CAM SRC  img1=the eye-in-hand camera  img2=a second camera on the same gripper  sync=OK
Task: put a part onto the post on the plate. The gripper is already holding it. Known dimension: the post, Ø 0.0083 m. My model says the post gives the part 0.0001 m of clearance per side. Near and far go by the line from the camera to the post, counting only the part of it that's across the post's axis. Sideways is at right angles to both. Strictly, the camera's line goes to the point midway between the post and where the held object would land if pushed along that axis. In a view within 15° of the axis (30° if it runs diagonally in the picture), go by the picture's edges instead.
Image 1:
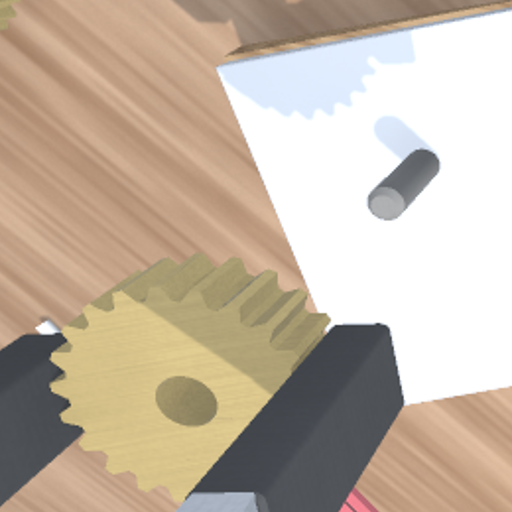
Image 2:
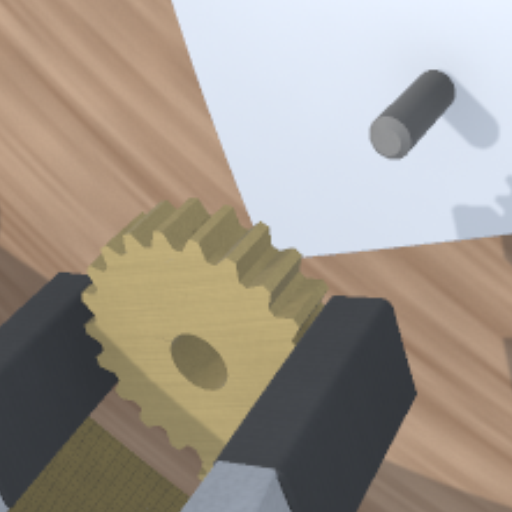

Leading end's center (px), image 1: [226, 361]
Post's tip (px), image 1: [383, 206]
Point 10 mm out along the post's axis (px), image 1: [363, 227]
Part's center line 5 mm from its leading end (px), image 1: [205, 383]
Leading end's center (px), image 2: [230, 324]
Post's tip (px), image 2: [386, 141]
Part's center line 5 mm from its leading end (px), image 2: [213, 345]
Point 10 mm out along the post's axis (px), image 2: [363, 166]
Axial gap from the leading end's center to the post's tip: 56.4 mm
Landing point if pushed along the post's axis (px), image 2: [388, 147]
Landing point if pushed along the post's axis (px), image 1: [381, 201]
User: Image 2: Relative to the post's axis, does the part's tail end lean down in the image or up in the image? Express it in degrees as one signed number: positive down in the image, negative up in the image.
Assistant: 1
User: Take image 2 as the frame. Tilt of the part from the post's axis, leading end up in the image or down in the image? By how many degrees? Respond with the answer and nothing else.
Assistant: Up, 1 degree
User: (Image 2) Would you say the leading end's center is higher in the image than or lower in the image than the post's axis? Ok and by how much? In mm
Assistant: Lower, 1.0 mm
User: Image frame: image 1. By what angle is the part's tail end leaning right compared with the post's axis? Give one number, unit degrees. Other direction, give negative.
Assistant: -1
